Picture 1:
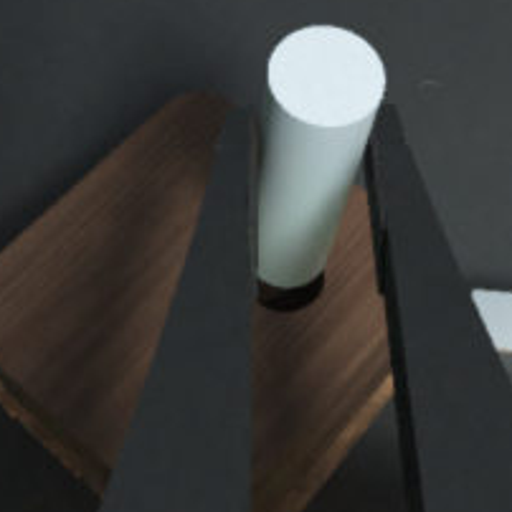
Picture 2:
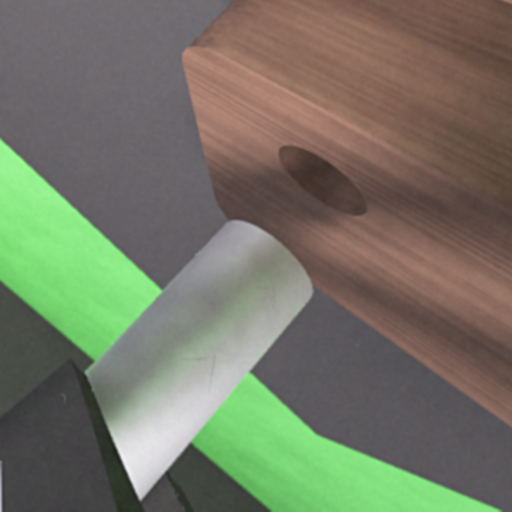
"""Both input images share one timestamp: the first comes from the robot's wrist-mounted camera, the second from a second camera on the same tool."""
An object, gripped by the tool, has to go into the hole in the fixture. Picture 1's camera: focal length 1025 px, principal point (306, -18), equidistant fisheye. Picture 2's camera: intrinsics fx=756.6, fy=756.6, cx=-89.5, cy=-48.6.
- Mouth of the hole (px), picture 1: (285, 277)
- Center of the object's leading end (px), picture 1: (285, 248)
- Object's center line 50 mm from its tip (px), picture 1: (310, 142)
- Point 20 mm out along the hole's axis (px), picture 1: (283, 236)
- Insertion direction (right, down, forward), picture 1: [0.01, 0.69, 0.72]
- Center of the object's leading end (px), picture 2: (266, 260)
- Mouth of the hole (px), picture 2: (320, 180)
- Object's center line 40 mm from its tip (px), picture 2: (128, 413)
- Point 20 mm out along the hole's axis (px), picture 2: (261, 250)
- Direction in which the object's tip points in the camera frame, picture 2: [0.77, -0.51, 0.37]
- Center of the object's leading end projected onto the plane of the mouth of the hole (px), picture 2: (333, 180)
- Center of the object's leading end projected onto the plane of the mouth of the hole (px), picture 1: (288, 292)

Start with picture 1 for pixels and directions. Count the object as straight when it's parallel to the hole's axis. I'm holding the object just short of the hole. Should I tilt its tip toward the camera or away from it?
Toward the camera.

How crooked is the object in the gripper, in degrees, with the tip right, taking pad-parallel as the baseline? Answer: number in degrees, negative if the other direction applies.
-6

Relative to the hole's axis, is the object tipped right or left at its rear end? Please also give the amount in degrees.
Right, 6 degrees

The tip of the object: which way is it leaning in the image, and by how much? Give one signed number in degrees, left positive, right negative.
6°

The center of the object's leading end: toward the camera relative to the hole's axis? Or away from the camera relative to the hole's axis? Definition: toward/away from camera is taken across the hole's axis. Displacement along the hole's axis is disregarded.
Toward

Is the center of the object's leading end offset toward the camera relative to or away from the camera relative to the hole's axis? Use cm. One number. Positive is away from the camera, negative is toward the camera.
-0.40
